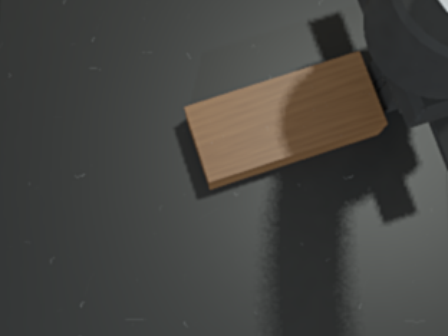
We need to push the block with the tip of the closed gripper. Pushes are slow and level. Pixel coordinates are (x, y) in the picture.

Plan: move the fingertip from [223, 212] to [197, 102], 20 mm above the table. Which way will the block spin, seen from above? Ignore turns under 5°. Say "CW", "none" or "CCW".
CW
